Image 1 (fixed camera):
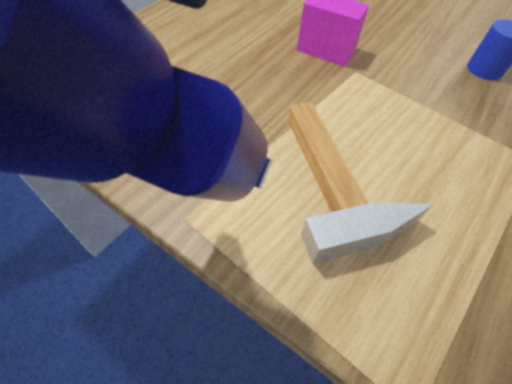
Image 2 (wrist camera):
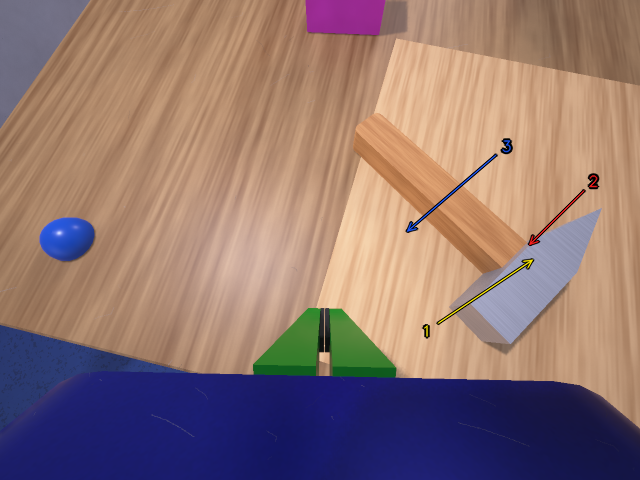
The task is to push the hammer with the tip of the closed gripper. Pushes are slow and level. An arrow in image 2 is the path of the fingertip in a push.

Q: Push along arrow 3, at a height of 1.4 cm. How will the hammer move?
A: It slides, and turns counterclockwise by about 45° (seen from above).
